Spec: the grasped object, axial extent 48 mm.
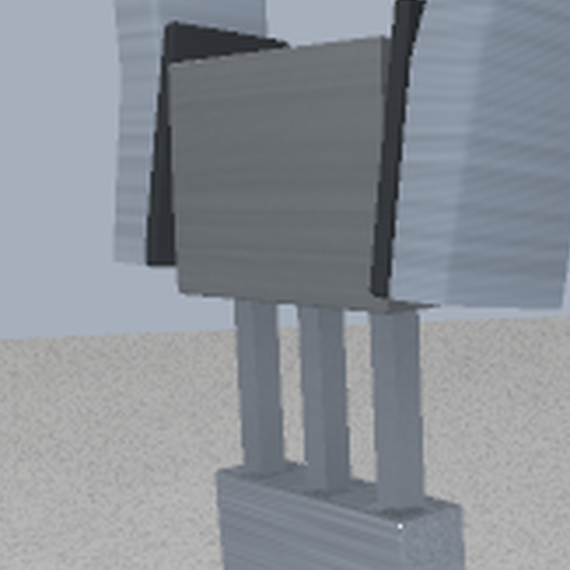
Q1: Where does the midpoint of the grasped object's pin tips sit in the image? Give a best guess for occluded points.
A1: [329, 485]
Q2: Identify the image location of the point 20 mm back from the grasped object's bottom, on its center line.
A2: [320, 308]
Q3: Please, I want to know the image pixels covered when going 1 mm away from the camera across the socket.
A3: 2.4
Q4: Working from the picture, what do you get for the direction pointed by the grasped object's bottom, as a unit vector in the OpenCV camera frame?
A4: [0.03, 0.99, 0.15]
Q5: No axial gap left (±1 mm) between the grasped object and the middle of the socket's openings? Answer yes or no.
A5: Yes
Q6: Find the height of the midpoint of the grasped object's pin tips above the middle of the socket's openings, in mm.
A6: 0.5 mm
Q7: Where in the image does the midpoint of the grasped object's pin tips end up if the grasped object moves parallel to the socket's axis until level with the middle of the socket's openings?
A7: [329, 489]
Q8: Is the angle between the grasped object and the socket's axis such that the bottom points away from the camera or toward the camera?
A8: Toward
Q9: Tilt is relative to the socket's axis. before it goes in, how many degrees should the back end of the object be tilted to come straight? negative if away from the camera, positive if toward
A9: +2.0°
